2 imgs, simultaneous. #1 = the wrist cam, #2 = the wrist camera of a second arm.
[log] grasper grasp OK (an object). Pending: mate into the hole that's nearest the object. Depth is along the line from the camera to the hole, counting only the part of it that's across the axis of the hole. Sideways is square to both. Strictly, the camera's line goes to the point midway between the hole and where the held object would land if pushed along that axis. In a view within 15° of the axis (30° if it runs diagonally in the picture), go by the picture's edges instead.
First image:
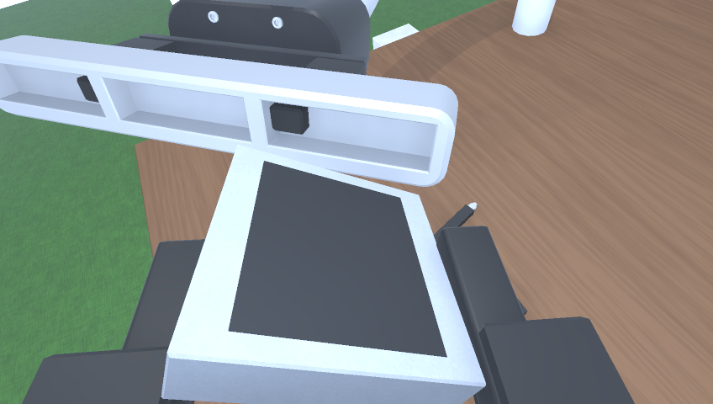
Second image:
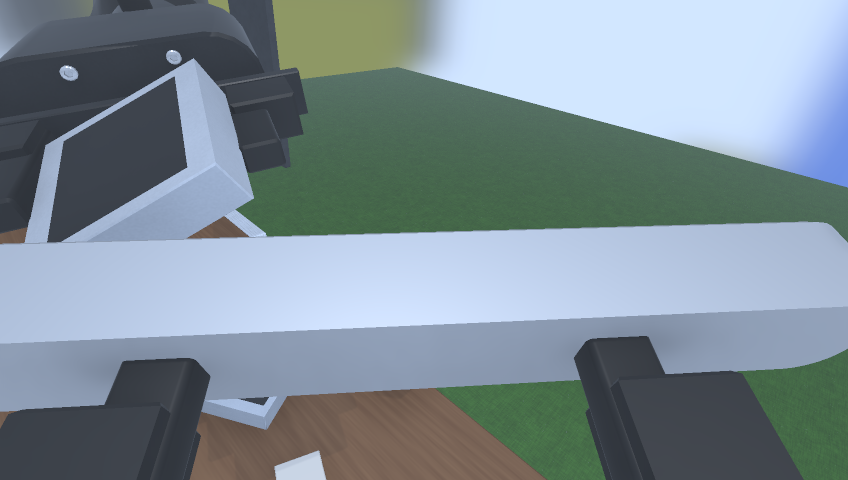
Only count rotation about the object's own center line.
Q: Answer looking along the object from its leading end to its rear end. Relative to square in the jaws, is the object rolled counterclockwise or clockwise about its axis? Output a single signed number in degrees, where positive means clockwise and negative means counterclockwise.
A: -21
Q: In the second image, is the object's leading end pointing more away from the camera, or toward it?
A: Toward
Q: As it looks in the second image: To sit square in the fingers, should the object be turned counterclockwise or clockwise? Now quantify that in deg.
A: 21 deg clockwise
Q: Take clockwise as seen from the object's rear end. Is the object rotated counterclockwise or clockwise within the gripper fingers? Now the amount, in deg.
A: 21 deg clockwise
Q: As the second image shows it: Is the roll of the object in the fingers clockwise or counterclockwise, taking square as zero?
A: Counterclockwise
